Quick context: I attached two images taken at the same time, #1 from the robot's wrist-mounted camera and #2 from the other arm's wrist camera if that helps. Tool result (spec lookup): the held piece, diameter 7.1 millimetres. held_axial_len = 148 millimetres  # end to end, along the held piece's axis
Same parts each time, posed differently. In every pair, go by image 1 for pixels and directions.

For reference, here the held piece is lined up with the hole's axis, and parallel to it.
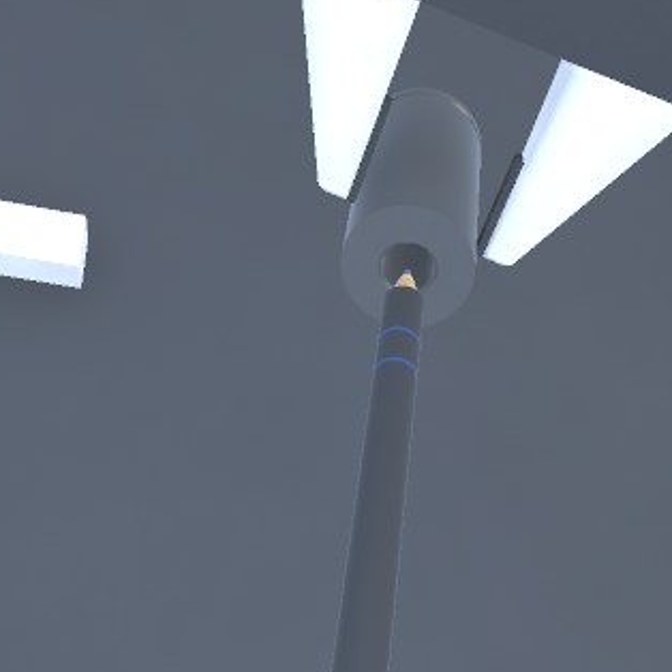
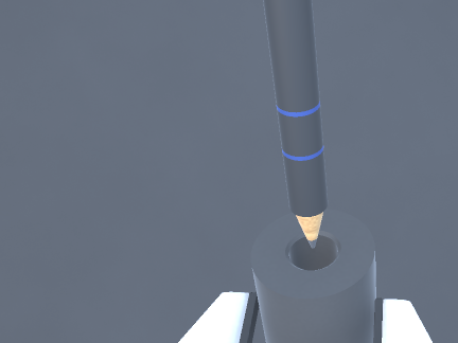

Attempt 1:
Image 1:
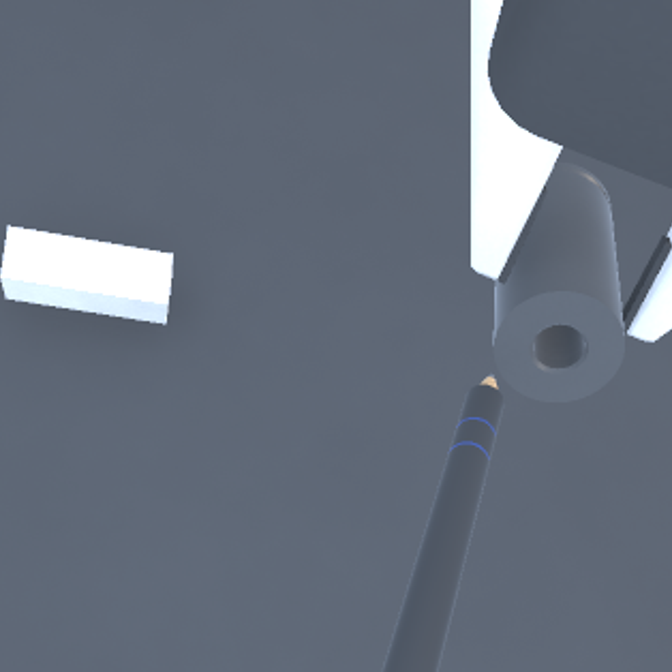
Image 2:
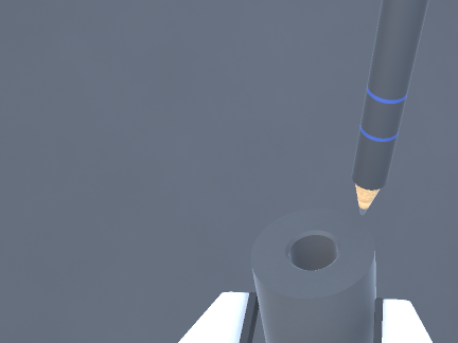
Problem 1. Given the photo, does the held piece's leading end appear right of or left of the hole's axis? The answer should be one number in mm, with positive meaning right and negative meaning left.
-12.4
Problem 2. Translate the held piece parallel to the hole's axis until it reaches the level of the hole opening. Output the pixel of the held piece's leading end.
(491, 375)
